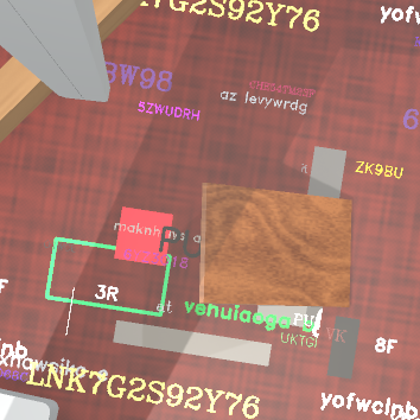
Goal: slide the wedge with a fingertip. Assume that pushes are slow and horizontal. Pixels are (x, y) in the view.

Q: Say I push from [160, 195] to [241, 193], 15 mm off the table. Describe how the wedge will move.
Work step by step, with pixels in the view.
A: In the view, it goes mostly right.
The center of mass is at [260, 249].
The push's line passes above the center of mass.
Pushing right, above the center of mass, turns it clockwise.
Answer: It slides, and turns clockwise by about 30° (seen from above).
